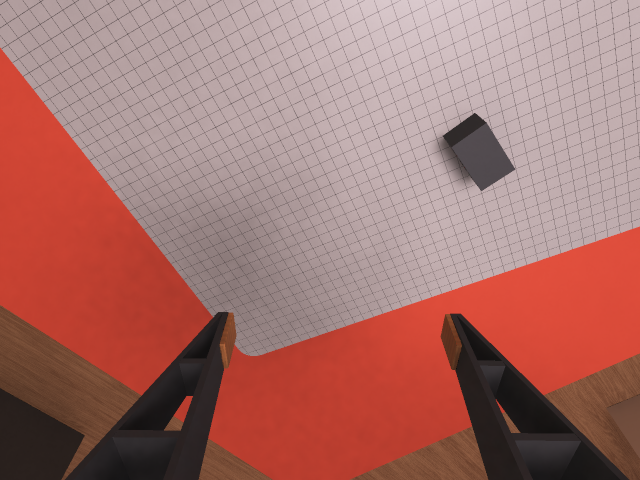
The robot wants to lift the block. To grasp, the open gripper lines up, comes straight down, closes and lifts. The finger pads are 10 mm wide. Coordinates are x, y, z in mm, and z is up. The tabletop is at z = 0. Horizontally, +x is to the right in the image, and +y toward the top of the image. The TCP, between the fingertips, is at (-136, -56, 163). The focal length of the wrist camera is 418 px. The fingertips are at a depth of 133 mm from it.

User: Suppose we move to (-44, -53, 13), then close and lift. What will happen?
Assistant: It's held firmly, and lifts cleanly.

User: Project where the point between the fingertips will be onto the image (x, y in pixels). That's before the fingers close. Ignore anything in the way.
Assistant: (479, 153)
